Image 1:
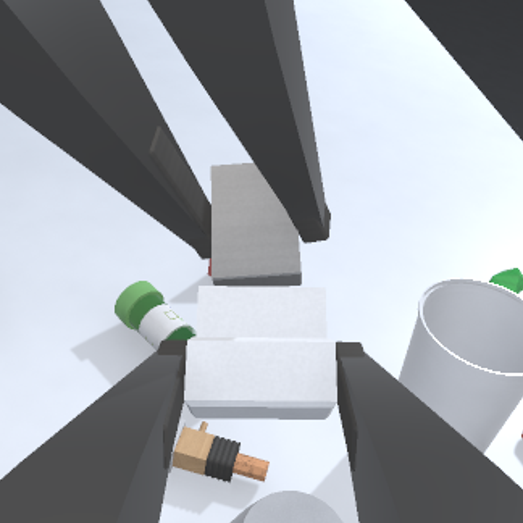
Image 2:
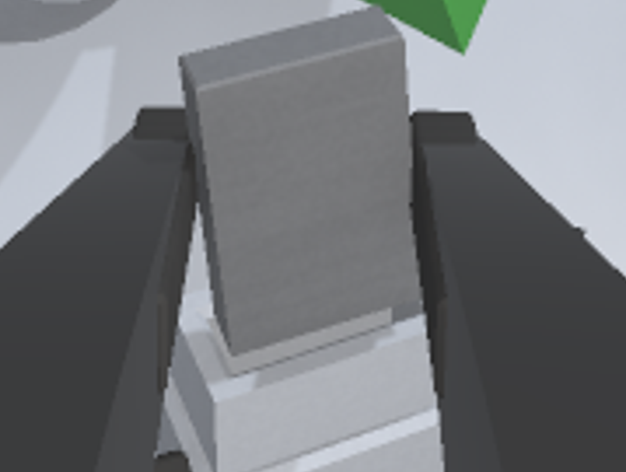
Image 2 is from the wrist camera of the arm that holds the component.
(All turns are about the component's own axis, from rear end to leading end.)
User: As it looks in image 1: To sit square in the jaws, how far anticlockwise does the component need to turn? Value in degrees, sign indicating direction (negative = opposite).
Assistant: 20

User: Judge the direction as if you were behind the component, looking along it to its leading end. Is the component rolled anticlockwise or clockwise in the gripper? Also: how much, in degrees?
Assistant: anticlockwise, 20 degrees

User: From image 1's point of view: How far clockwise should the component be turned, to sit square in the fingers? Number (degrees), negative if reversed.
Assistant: -20

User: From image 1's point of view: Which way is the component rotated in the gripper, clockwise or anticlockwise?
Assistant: clockwise
